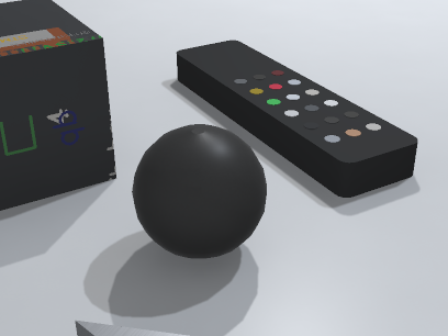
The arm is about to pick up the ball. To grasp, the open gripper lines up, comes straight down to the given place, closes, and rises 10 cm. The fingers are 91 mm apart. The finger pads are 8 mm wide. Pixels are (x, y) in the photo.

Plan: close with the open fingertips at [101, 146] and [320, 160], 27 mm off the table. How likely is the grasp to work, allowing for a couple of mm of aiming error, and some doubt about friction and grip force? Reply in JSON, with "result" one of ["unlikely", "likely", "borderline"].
{"result": "unlikely"}
